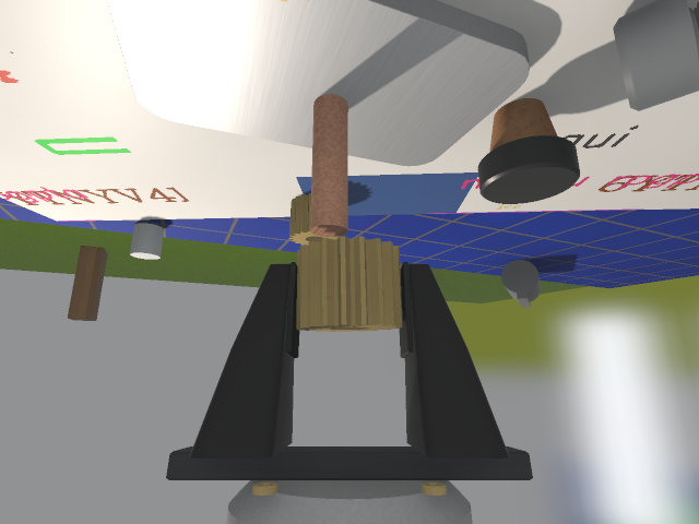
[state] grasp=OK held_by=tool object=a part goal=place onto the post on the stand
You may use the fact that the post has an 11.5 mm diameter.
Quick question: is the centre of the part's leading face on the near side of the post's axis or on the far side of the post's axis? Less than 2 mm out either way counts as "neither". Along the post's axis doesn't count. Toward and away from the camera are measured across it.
neither
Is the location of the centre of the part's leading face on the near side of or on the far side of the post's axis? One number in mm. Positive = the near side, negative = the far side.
1
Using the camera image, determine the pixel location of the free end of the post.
[329, 231]
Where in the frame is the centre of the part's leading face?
[348, 251]
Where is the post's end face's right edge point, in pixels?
[347, 231]
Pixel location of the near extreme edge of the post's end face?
[328, 224]
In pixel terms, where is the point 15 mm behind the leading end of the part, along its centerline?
[349, 301]
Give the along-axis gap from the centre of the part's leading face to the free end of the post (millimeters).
7
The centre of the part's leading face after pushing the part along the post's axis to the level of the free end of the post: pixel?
[348, 230]
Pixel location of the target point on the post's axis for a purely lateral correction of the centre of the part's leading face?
[328, 252]
